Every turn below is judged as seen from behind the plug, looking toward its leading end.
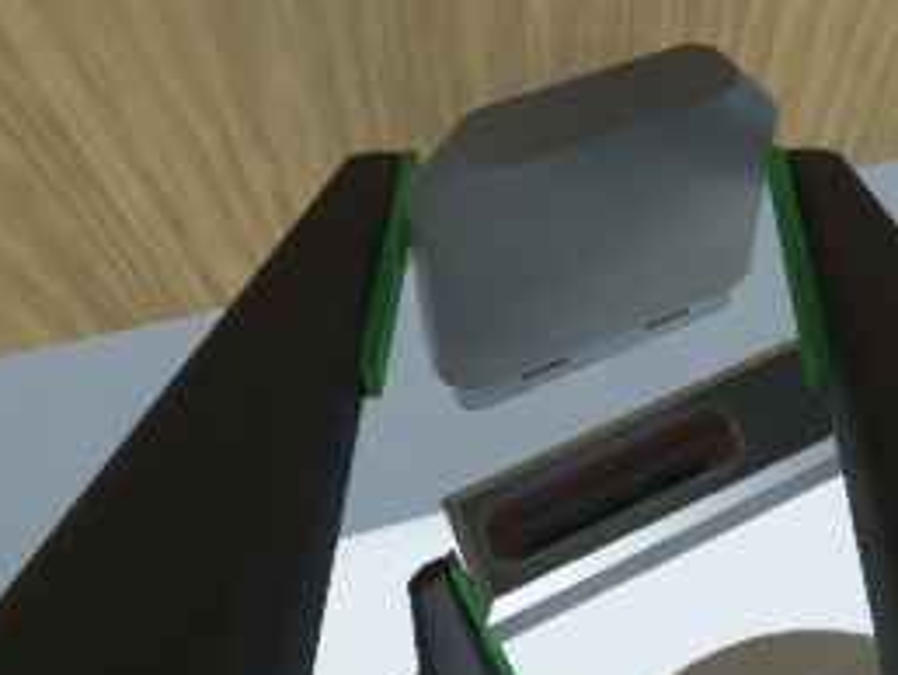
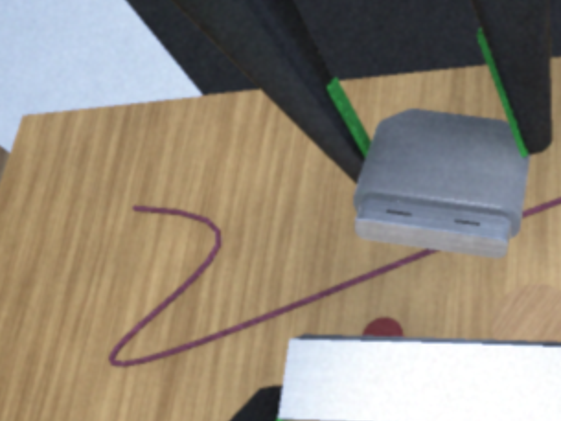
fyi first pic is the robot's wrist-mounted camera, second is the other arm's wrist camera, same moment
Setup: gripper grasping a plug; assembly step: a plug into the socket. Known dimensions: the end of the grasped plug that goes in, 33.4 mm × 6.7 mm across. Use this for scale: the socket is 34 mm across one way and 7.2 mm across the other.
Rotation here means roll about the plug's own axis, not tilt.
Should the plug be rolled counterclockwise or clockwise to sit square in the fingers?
Clockwise
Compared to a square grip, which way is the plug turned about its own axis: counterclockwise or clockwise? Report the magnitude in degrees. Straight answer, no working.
Counterclockwise, 26 deg
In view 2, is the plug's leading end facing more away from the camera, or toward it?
Toward
